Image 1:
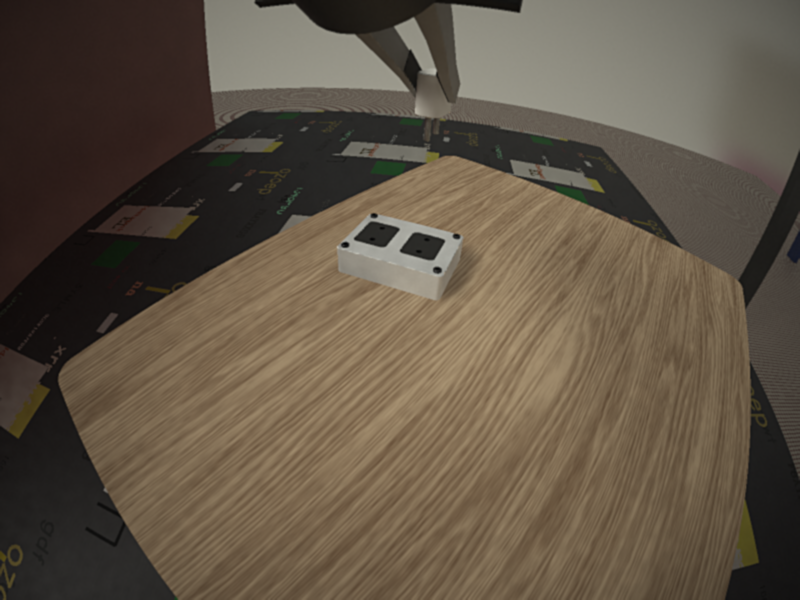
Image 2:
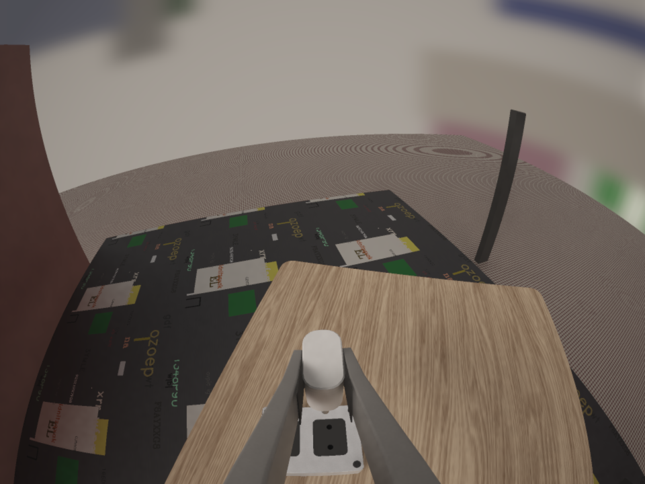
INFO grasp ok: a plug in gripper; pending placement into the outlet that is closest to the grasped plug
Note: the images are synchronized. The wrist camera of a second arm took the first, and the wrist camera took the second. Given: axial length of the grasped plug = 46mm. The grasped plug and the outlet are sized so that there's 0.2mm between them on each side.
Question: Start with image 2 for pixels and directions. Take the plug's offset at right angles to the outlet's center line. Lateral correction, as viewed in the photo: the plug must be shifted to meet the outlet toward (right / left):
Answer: Right
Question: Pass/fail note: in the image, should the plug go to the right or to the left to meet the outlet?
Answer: To the right
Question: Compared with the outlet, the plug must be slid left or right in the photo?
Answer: Right
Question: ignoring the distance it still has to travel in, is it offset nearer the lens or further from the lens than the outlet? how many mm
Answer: further from the lens, 2.7 mm
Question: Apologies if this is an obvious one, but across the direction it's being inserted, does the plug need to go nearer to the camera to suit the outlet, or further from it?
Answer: nearer
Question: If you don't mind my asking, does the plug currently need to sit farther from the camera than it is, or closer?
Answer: closer
